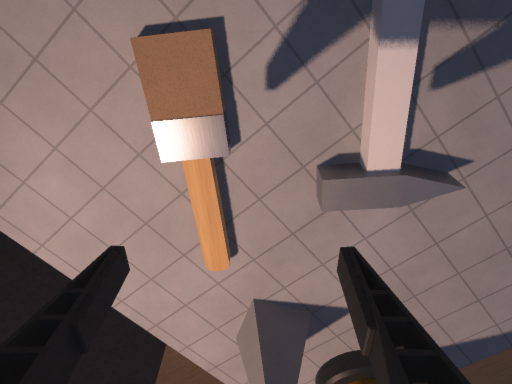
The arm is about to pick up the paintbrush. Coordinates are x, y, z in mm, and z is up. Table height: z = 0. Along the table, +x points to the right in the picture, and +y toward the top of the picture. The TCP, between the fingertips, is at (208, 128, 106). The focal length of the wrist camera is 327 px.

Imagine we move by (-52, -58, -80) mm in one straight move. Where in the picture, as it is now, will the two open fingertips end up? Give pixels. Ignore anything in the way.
(109, 247) and (225, 247)

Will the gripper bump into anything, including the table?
No.

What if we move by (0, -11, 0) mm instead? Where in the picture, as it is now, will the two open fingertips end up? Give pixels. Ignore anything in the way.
(133, 280) and (334, 281)

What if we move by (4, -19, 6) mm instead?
(143, 306) and (346, 308)

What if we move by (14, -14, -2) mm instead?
(170, 283) and (367, 284)

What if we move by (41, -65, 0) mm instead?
(242, 368) and (410, 369)

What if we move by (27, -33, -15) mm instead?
(211, 293) and (382, 294)

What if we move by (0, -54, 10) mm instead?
(143, 374) and (327, 376)

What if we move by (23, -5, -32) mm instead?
(204, 221) and (372, 221)

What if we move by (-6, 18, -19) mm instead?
(121, 189) and (317, 190)
